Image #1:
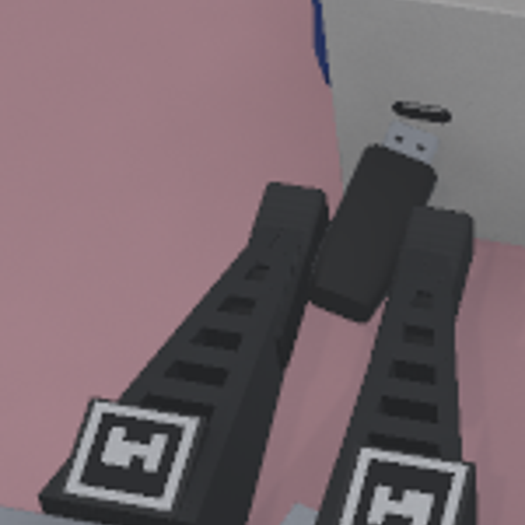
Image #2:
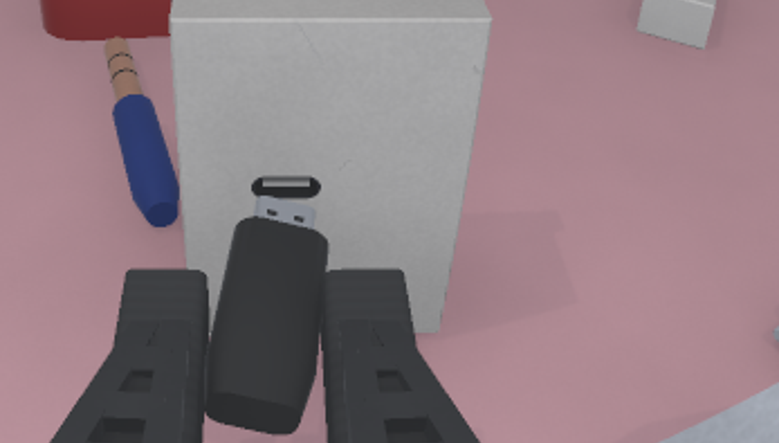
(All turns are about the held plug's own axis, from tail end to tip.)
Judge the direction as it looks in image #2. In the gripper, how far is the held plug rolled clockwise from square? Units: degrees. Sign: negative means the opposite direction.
11.8

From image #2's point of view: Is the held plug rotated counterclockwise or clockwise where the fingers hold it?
clockwise

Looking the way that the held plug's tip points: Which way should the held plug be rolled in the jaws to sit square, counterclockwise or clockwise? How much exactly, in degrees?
11.8 degrees counterclockwise

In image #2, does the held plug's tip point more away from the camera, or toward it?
away

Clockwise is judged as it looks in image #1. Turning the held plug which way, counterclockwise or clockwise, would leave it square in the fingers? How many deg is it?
11.8 degrees counterclockwise
